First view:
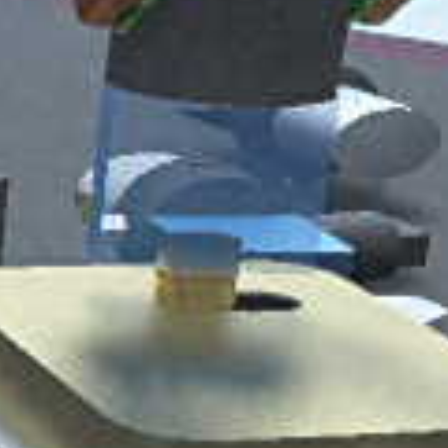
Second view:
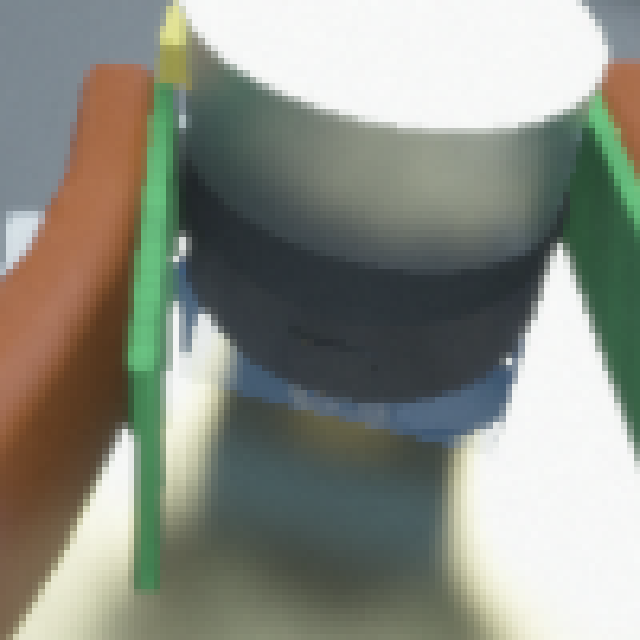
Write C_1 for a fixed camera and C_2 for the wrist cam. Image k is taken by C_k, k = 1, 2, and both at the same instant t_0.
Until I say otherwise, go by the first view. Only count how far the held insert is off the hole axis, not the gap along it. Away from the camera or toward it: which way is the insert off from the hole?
toward
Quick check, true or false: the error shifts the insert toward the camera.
True
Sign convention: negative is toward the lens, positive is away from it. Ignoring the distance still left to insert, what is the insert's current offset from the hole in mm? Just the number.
-5
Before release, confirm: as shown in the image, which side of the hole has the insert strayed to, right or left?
Left
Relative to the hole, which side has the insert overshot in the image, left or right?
Left
